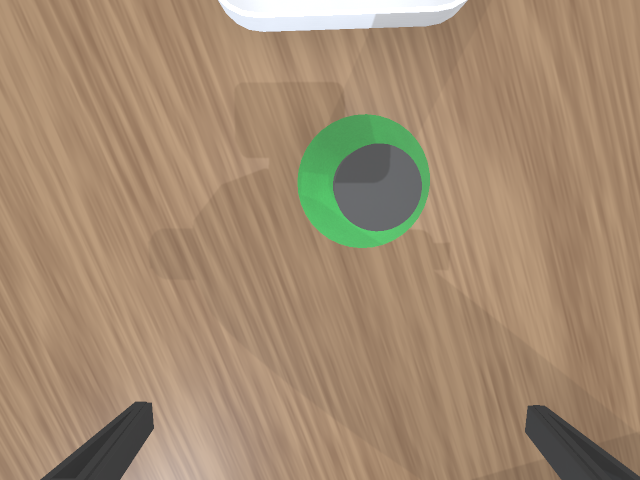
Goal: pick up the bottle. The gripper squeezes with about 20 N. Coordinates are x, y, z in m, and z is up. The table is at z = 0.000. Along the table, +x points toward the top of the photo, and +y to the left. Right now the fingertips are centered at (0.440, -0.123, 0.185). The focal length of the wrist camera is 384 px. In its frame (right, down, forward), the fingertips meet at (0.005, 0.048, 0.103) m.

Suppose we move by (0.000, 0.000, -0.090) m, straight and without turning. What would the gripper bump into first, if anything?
Nothing

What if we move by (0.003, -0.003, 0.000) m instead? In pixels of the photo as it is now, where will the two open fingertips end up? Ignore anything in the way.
(165, 406) and (538, 409)

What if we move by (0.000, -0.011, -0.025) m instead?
(218, 368) and (519, 370)

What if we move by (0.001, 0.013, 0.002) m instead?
(102, 415) and (481, 418)

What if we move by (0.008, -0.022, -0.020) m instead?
(248, 352) and (567, 354)

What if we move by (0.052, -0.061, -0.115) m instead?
(352, 194) and (538, 194)

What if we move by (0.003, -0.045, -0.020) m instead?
(319, 367) and (635, 369)

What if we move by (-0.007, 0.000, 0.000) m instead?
(155, 438) and (522, 441)
